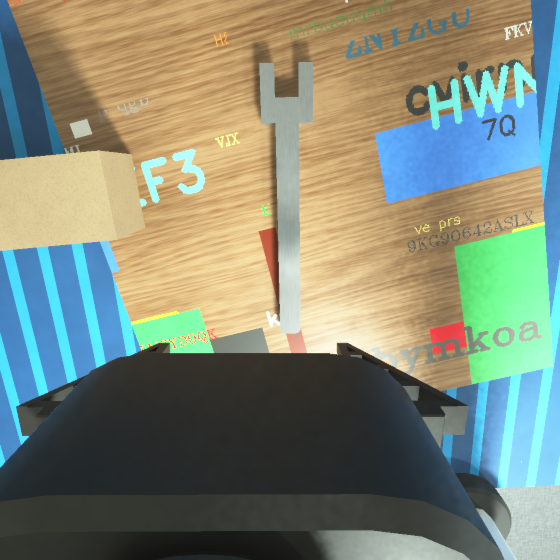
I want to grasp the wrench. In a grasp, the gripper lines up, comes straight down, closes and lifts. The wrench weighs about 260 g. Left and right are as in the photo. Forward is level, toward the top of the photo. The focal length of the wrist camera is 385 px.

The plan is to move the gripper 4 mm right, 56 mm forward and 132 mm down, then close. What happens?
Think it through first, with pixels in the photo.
Open fingertips: [218, 197] and [318, 197]
Their height above the table: 5 mm
Way in: clear.
The fingers overlap it by 4 mm from their tips.
Width at the pads: 15 mm
Once gripped, the pads press on it head-on.
Weight: about 260 g
Center of mass: [288, 197], 0 mm horizontally from the middle of where it's gripped
The pads can hold that.
Answer: It's held firmly, and lifts cleanly.

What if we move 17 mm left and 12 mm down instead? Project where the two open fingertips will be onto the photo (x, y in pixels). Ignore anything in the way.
[139, 335] and [295, 335]

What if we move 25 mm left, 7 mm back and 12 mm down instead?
[126, 349] and [280, 349]

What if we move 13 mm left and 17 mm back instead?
[145, 381] and [307, 381]

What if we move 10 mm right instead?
[193, 346] and [359, 346]

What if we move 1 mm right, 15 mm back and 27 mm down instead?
[188, 350] and [330, 350]

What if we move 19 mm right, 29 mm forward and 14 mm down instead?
[216, 275] and [377, 275]

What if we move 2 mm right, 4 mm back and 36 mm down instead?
[193, 323] and [330, 323]

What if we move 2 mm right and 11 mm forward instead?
[173, 322] and [342, 322]
